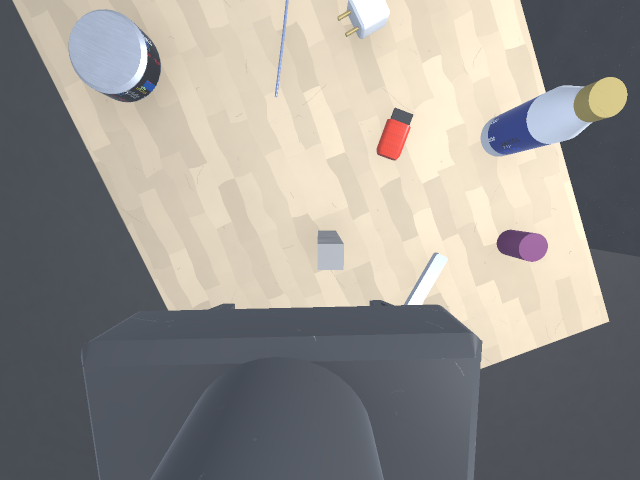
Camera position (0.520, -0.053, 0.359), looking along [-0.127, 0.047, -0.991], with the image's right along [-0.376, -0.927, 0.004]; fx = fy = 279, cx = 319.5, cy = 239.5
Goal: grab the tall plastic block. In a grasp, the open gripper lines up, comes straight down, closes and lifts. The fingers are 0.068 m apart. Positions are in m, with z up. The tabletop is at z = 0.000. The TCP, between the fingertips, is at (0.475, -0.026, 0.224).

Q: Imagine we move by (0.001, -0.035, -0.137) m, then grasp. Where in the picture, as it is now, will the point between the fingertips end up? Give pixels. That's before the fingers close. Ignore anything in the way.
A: (343, 241)

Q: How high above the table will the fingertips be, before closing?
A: 0.087 m

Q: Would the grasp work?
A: Yes

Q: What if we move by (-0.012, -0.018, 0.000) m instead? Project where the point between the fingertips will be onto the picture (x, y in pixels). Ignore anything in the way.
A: (343, 314)

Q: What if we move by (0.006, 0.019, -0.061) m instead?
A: (280, 276)

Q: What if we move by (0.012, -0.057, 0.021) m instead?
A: (414, 248)

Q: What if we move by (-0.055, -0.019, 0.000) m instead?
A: (376, 386)

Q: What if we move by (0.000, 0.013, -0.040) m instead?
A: (287, 290)

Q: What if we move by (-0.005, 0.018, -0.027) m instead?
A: (280, 307)

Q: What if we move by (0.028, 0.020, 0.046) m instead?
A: (205, 305)

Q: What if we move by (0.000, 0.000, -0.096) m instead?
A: (308, 263)
